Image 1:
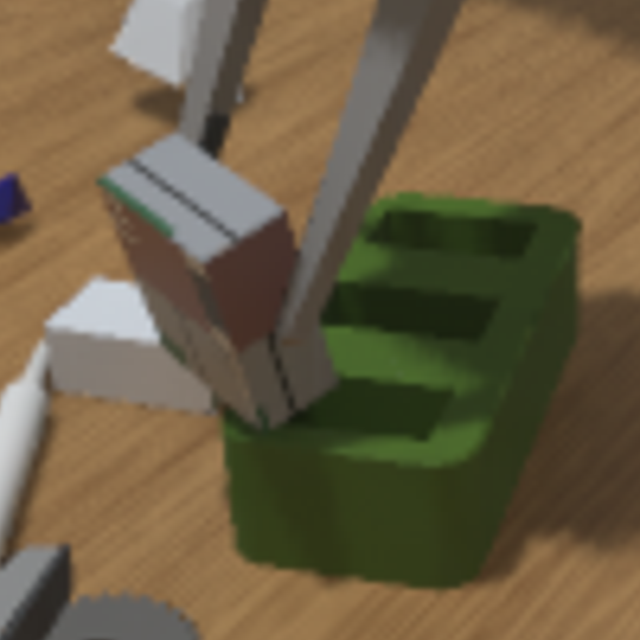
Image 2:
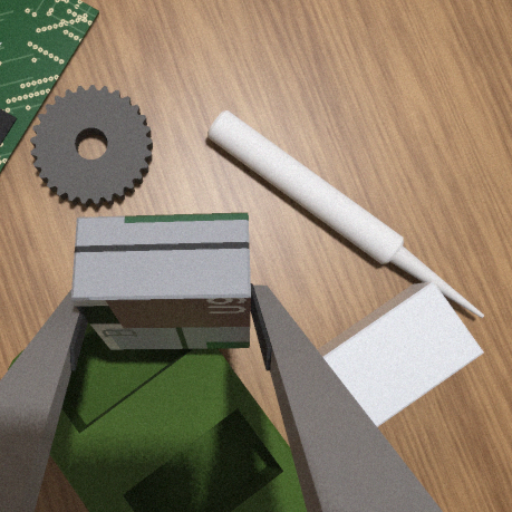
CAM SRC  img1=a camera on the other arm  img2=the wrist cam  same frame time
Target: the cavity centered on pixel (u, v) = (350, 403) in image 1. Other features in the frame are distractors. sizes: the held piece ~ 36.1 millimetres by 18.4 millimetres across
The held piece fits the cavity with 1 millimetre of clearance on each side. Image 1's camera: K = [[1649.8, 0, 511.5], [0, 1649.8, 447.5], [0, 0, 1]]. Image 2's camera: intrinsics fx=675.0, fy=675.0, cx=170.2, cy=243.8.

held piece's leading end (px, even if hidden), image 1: (249, 367)
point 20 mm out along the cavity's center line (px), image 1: (345, 315)
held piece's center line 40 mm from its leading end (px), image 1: (195, 213)
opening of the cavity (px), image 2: (115, 359)
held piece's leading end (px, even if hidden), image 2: (179, 315)
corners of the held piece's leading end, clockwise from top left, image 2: (116, 285), (245, 282), (247, 346), (113, 347)
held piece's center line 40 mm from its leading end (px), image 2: (163, 263)
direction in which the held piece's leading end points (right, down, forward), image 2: [0.10, 0.37, 0.92]
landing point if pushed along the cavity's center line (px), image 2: (179, 315)
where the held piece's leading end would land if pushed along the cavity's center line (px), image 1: (252, 389)
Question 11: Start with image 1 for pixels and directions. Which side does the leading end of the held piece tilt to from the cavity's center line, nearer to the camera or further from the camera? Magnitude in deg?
further, 13°
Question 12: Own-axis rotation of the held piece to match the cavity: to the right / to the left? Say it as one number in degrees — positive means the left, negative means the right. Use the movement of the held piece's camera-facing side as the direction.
-36
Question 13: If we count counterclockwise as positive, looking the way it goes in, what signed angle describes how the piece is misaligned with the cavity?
-36°
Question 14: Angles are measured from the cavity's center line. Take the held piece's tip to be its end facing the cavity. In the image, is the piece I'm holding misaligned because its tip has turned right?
Yes
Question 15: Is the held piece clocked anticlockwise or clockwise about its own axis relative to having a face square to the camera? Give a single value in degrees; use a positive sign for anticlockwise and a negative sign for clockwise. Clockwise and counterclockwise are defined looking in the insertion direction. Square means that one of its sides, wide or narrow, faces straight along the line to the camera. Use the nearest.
22
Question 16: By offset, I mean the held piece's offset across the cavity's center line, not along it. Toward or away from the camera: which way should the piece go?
Toward the camera
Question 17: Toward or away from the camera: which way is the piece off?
Away from the camera
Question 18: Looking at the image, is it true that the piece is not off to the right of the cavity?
Yes
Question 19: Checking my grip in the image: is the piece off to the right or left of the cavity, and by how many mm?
Left, 19.4 mm
